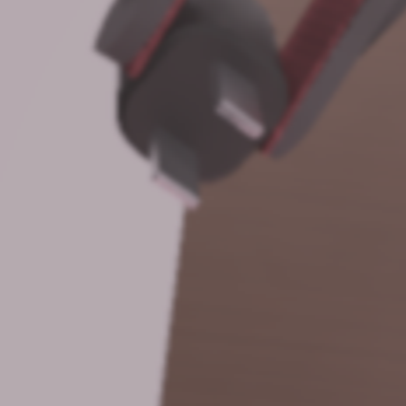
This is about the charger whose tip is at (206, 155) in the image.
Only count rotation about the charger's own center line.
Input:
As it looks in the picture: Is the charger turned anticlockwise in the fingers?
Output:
No

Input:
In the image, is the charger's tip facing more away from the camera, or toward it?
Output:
Toward
